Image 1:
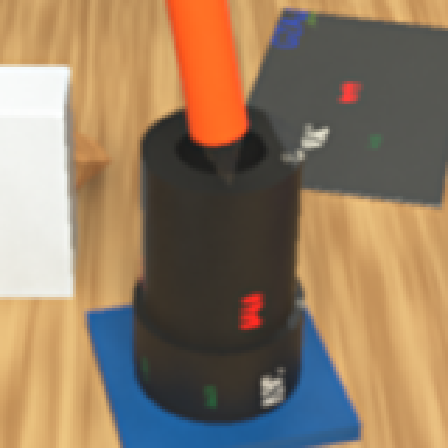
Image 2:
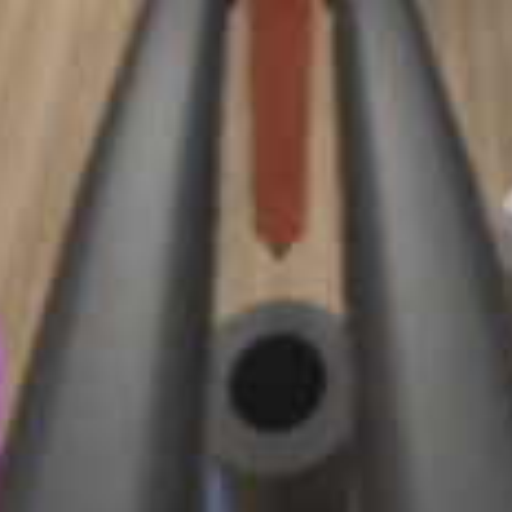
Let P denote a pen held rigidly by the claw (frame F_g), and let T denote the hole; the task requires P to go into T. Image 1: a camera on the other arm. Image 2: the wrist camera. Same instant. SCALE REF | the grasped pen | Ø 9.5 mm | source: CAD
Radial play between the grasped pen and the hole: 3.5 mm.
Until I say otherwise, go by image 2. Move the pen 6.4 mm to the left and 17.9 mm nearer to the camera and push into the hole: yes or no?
No. Tilt the pen's upper end 9° to the left and 3° further from the camera, pivoting on its lower end. Then make that move, and push it straight in.
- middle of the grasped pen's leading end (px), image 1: (228, 183)
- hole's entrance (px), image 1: (221, 147)
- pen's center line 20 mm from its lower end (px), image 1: (210, 83)
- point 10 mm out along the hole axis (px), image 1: (222, 100)
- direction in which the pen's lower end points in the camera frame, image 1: [0.15, 0.80, 0.59]
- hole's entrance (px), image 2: (277, 381)
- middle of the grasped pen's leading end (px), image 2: (278, 259)
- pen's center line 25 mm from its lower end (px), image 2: (279, 176)
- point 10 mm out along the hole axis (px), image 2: (267, 351)
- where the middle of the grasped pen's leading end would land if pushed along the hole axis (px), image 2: (283, 275)
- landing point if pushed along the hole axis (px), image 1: (228, 208)
